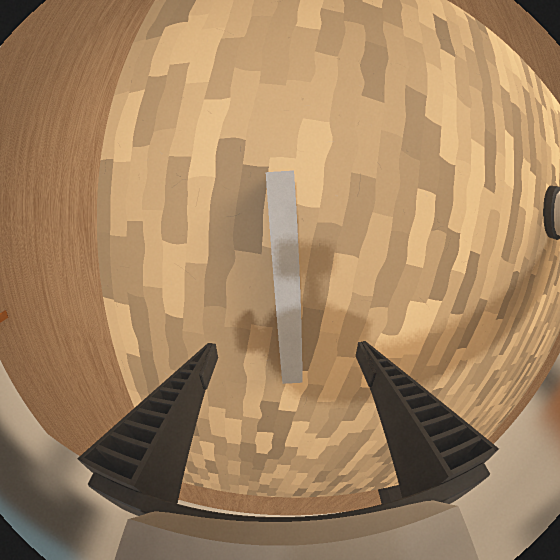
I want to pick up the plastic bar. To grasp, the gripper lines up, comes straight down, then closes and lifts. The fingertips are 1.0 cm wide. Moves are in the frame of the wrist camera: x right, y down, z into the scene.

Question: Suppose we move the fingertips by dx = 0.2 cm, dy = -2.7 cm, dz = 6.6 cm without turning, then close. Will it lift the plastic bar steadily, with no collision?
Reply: Yes

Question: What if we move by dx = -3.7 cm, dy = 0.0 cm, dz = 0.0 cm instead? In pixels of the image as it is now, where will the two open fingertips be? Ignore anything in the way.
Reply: (160, 345) and (291, 351)

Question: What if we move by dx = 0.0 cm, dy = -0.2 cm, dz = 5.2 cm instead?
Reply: (234, 328) and (335, 327)
